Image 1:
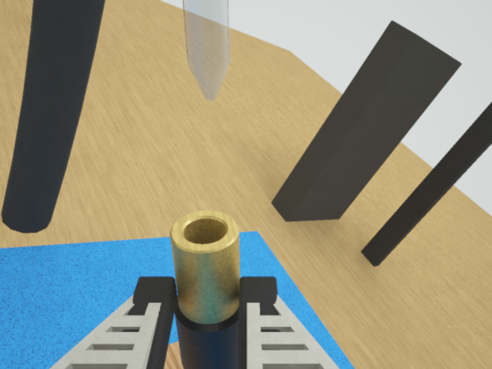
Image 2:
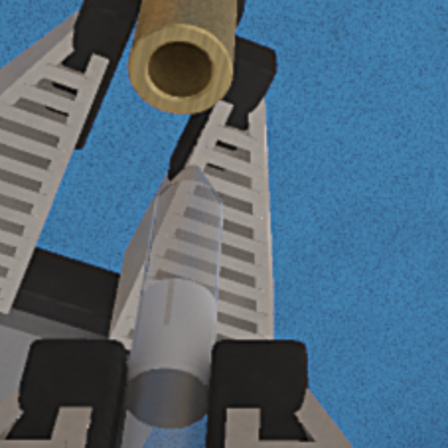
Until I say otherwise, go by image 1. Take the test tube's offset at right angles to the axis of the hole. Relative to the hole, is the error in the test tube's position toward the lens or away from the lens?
Away from the lens
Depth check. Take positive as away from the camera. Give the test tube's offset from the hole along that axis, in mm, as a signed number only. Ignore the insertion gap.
+4.2
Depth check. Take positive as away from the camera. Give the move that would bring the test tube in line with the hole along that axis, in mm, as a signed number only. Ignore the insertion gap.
-4.2
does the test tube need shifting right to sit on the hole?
no
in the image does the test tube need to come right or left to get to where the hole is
left
